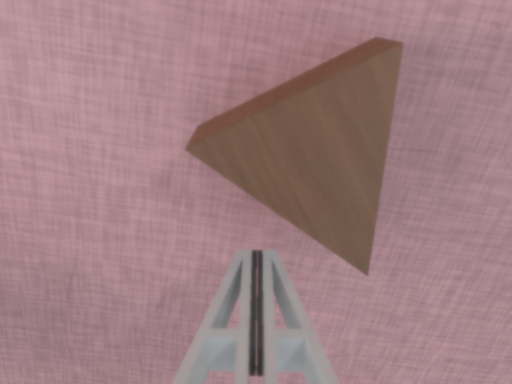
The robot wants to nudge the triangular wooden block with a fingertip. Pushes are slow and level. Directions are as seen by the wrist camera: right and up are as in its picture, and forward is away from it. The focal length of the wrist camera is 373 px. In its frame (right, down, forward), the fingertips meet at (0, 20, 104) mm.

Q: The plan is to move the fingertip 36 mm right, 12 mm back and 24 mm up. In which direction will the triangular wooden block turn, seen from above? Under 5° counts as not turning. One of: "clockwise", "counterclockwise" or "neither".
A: counterclockwise

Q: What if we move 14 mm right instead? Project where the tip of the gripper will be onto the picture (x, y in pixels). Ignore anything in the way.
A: (308, 263)

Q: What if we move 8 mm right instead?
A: (284, 263)

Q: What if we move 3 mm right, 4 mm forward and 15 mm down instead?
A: (268, 313)

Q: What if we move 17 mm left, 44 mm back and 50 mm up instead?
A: (151, 4)

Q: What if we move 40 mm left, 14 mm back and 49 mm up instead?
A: (91, 71)
